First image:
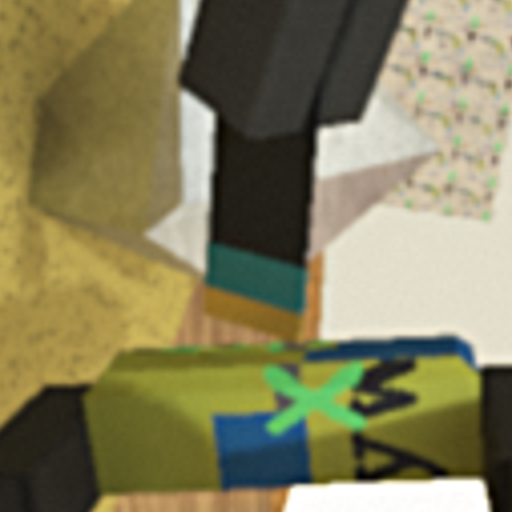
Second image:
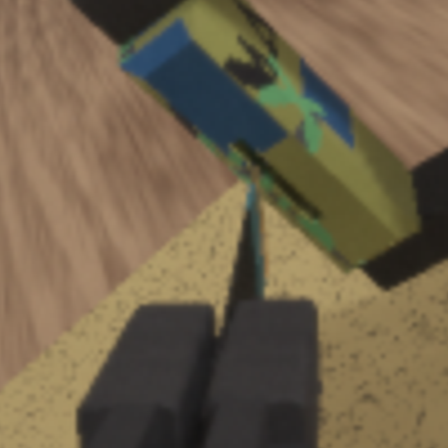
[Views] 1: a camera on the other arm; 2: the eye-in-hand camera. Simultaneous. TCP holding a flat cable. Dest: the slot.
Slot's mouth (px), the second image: (279, 182)
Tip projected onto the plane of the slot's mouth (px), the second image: (261, 212)
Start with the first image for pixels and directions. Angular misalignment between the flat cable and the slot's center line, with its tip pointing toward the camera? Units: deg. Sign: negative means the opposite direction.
1
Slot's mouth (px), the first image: (266, 348)
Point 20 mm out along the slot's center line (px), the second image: (284, 283)
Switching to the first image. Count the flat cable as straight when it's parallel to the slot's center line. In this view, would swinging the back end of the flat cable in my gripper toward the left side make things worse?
No
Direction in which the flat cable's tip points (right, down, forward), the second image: [0.11, -0.66, 0.74]
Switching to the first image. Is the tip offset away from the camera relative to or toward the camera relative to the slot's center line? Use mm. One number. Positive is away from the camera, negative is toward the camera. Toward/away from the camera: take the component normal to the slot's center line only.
5.7
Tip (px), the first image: (251, 328)
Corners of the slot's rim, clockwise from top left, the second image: (231, 146), (241, 139), (323, 217), (314, 223)
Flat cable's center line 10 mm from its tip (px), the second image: (253, 260)
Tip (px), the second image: (261, 218)
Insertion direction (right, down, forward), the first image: [0.06, 0.91, 0.41]
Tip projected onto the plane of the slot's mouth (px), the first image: (251, 336)
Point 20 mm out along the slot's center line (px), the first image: (250, 193)
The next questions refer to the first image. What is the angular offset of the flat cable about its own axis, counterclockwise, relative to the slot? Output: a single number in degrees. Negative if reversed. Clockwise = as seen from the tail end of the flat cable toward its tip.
-35
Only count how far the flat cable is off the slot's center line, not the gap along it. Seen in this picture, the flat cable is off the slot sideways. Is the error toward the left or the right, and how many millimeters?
Toward the left, 1.7 mm
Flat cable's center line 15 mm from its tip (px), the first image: (258, 216)
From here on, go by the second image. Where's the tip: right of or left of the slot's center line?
Left
